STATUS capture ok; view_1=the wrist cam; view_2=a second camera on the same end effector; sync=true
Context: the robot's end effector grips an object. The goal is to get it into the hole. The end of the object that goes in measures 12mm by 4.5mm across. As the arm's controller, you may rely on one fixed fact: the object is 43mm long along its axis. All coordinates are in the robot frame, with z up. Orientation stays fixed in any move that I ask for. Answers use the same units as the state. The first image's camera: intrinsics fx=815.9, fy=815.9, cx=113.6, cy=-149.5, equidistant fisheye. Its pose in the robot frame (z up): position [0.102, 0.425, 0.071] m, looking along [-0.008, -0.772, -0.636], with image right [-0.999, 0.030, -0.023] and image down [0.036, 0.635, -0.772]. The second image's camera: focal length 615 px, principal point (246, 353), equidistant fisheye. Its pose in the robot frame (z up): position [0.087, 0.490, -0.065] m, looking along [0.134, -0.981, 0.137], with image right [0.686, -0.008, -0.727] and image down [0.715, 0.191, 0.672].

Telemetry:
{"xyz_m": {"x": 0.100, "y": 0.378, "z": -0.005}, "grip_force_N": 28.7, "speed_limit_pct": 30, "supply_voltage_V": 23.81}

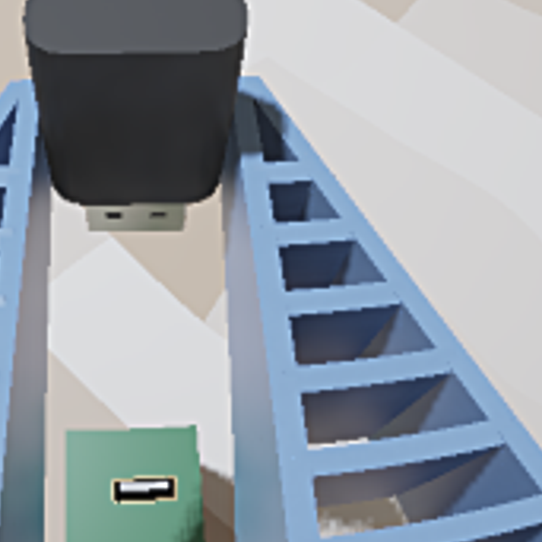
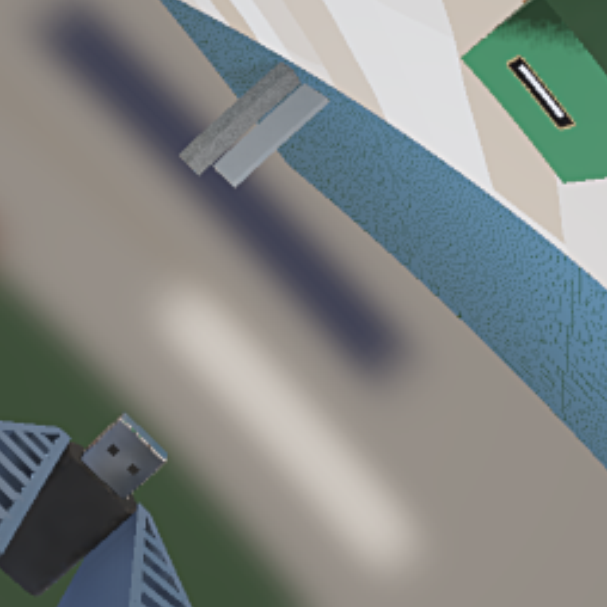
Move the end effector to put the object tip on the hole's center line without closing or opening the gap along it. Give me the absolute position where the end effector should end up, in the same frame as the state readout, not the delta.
{"x": 0.099, "y": 0.404, "z": -0.005}
